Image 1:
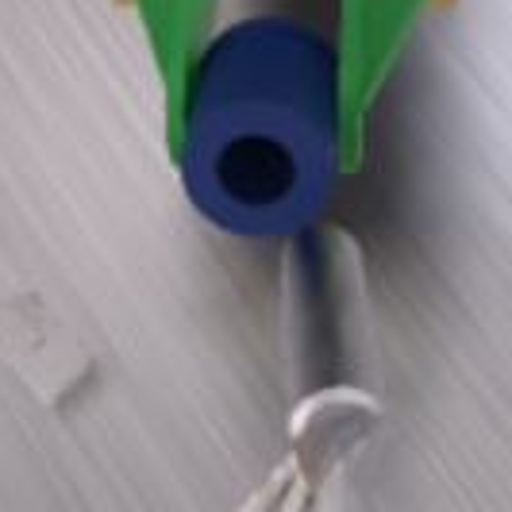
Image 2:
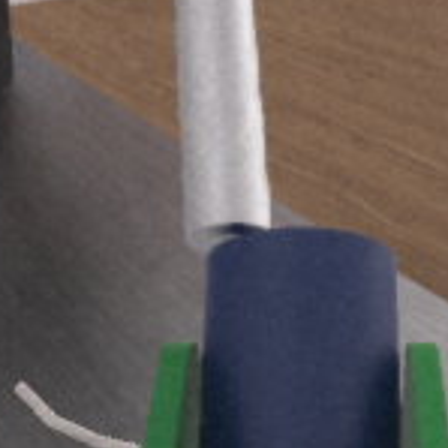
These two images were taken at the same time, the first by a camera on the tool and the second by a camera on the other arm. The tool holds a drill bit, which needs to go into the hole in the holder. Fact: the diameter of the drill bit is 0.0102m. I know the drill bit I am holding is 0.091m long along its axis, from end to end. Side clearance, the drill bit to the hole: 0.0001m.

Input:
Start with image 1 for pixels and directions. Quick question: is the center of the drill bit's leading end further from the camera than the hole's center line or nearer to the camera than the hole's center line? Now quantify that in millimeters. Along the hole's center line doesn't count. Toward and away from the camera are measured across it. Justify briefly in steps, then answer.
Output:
Image 1: leading end at (319, 256), hole at (255, 170)
Image 2: leading end at (229, 245), hole at (301, 264)
Let g be the gap along the axis, d the offset away from image 1's camera, and s the offset to the right in image 1
s ≈ 9.7 mm
In image 1 it looks 9.3 mm out along the axis: 0.46 g + 0.89 d - 0.05 s = 9.3
In image 2 it looks 2.1 mm out along the axis: 0.93 g - 0.36 d - 0.06 s = 2.1
Solving: g = 5.9 mm, d = 7.9 mm
Final answer: 7.9 mm further
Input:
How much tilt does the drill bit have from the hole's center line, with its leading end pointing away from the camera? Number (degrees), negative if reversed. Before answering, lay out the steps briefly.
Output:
If it were straight, the drill bit would be seen about 31° from end-on
It's seen about 26° from end-on
Its tail end leans 31 - 26 = 5° nearer to the camera, so its leading end points further from the camera
Final answer: 5
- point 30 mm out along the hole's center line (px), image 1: (231, 294)
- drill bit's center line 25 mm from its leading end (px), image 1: (331, 355)
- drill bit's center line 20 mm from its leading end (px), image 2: (219, 93)
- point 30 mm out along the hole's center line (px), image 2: (302, 29)
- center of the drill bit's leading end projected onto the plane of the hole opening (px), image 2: (228, 292)
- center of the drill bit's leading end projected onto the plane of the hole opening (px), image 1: (321, 234)
